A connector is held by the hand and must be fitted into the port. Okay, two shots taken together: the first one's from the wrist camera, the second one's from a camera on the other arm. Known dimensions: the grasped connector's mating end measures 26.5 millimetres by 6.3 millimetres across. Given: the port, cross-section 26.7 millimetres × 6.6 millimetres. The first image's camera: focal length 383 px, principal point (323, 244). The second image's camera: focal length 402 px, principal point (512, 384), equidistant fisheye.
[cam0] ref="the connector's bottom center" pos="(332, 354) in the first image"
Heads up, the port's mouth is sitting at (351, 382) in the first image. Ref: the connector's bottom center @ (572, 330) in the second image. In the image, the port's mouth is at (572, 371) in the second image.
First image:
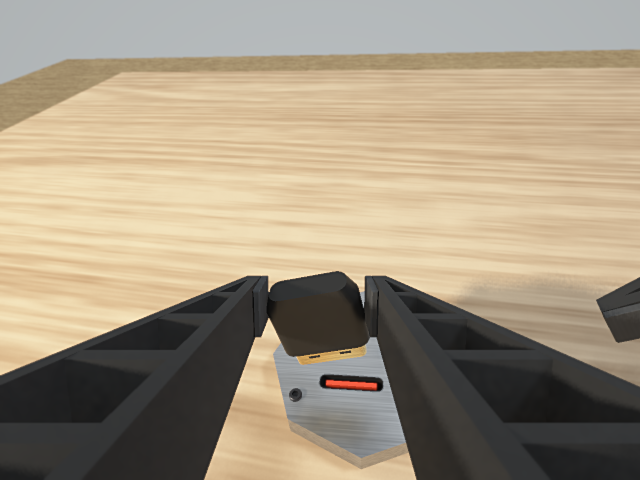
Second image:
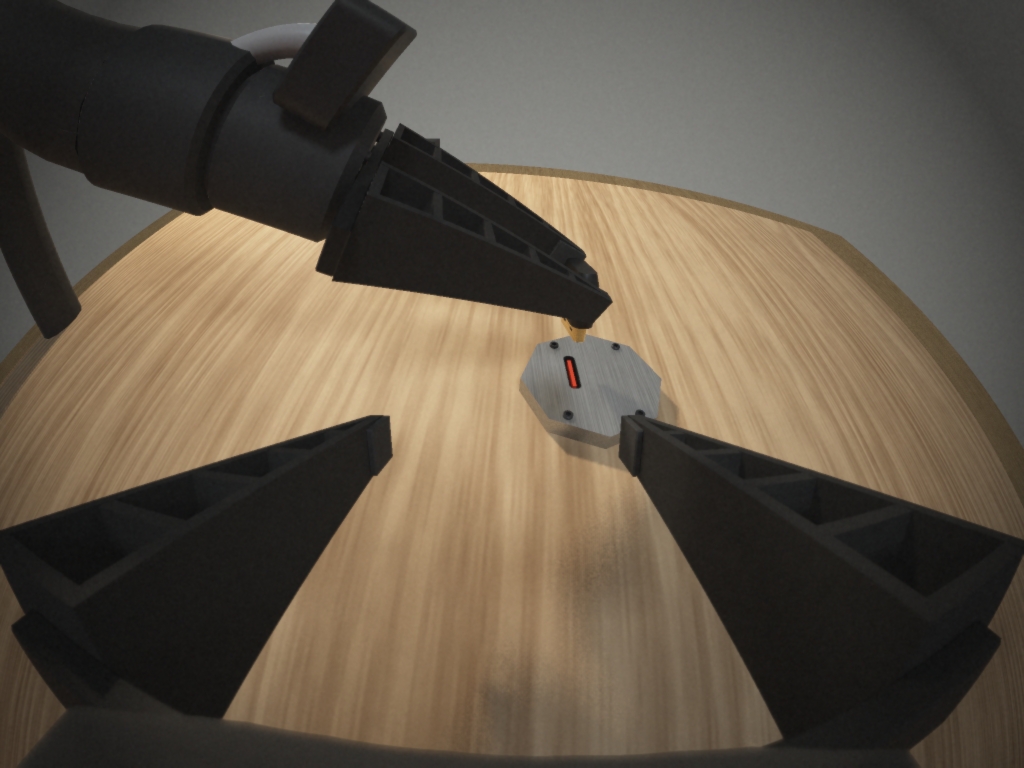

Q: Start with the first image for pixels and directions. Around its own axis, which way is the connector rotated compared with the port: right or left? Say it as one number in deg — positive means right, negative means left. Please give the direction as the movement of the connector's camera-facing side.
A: 6
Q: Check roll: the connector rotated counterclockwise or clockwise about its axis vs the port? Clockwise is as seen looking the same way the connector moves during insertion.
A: counterclockwise
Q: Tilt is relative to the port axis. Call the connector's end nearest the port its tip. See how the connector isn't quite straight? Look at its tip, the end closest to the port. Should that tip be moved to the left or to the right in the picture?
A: Left
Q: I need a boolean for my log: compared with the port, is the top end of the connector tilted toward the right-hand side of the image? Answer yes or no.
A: no
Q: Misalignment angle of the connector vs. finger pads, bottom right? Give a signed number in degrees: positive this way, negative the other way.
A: 14
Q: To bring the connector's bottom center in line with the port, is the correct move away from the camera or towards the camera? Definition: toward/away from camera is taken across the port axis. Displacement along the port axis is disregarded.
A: away
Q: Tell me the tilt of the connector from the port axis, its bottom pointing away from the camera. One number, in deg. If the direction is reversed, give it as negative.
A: -2
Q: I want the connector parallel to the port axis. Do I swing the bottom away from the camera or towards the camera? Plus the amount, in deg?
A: away, 2°
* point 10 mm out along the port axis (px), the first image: (350, 369)
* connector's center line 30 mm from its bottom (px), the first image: (312, 299)
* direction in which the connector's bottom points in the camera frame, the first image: [0.24, 0.77, 0.59]
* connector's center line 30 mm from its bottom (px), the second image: (579, 277)
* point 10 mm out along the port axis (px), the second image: (574, 358)
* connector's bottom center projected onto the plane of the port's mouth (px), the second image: (565, 363)
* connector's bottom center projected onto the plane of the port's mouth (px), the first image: (335, 387)
